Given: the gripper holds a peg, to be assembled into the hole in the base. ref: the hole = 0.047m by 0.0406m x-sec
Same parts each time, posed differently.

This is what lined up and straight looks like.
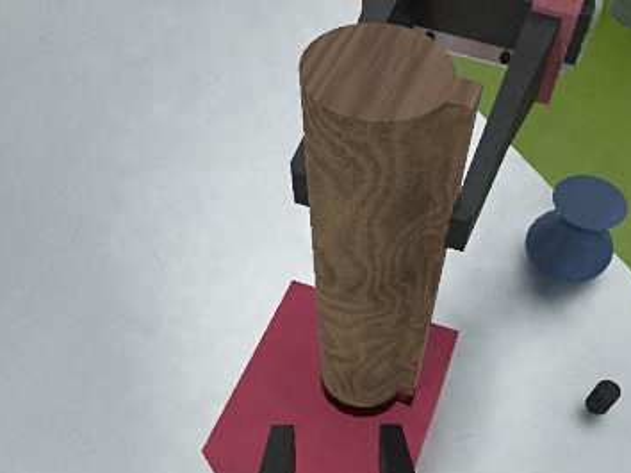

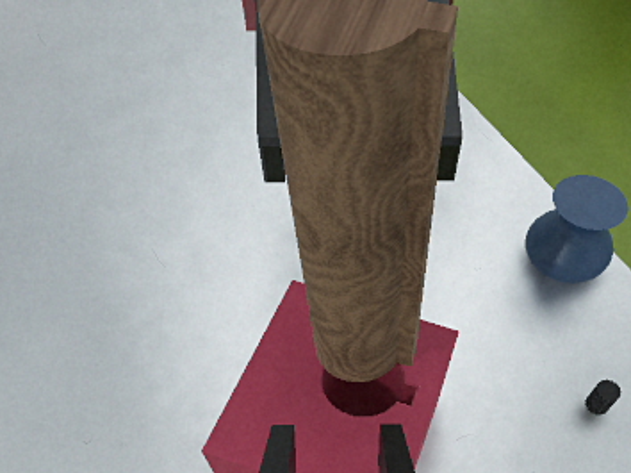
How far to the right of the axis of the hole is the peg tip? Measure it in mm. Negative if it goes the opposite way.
-2.8
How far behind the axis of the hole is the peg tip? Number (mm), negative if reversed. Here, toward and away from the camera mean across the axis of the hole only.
5.5
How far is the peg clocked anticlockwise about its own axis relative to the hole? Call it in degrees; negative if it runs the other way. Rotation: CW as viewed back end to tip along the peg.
4
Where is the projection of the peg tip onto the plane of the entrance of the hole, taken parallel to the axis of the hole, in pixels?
(357, 369)

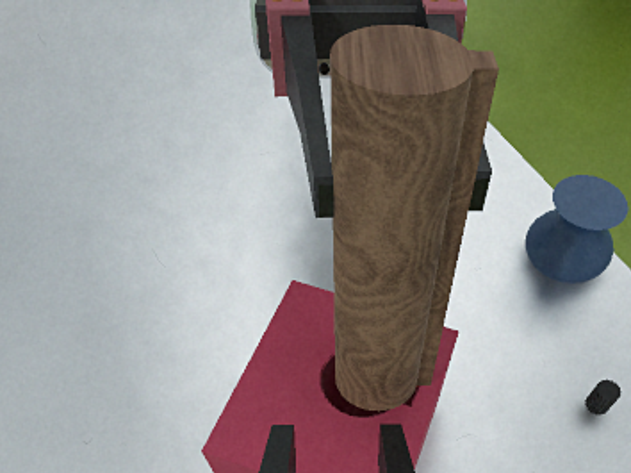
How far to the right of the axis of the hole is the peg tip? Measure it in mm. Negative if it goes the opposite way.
6.6
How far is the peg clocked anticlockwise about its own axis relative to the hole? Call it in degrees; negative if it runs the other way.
22
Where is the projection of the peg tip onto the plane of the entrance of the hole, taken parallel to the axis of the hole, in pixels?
(376, 380)

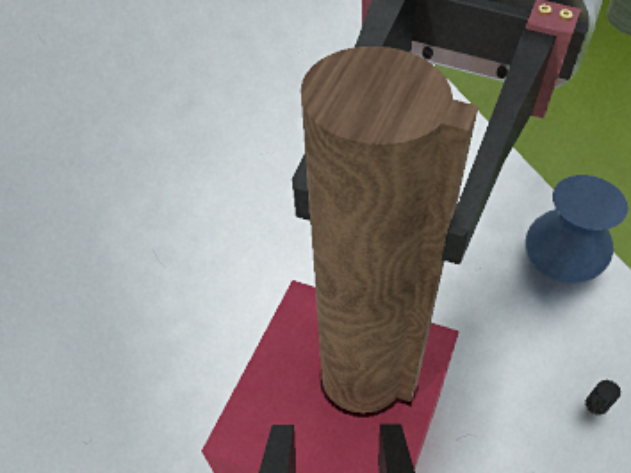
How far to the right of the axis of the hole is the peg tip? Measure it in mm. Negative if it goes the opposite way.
0.0
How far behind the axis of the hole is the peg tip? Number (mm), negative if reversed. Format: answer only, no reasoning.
0.0
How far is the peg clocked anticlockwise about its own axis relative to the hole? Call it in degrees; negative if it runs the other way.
0
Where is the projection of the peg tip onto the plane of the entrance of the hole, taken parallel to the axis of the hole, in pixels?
(362, 379)

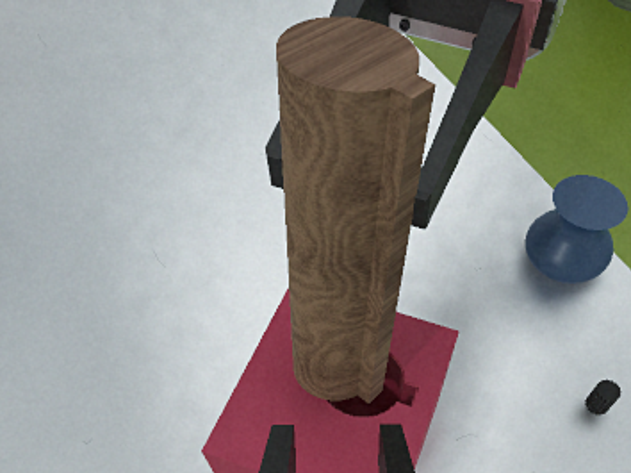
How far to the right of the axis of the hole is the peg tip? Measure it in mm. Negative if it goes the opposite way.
-14.1
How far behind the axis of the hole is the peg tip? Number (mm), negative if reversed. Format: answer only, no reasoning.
5.6
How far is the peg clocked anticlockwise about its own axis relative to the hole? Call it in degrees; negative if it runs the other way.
-20
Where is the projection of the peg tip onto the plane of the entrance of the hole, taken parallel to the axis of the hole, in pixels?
(334, 369)

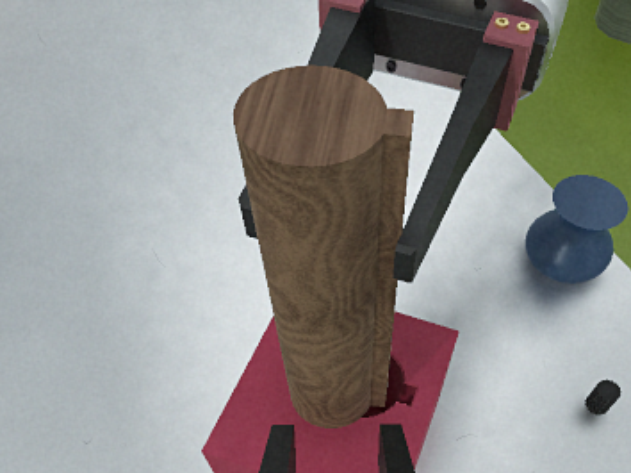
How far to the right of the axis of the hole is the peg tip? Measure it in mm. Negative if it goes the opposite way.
-15.1
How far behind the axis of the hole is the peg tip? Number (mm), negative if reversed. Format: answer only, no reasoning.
-7.5
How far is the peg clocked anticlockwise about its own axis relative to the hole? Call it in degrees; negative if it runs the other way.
13
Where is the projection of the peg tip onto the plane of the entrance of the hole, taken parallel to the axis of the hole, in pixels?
(331, 392)

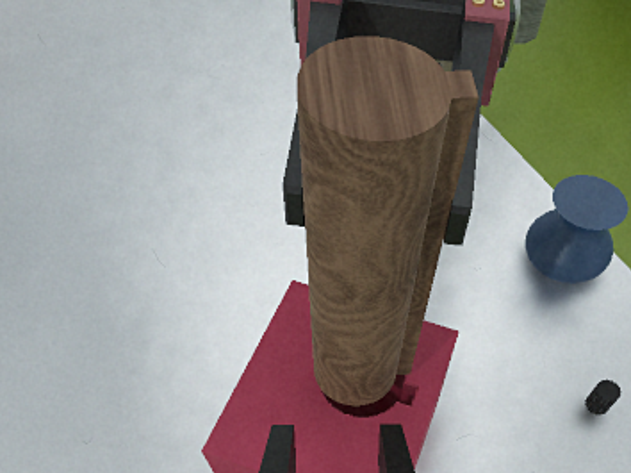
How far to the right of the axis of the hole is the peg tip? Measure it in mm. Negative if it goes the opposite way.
-3.8
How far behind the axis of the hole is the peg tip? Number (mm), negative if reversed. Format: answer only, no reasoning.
2.3
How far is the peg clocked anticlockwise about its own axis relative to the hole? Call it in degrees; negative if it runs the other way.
26
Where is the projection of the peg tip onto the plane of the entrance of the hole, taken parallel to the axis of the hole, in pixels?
(355, 374)
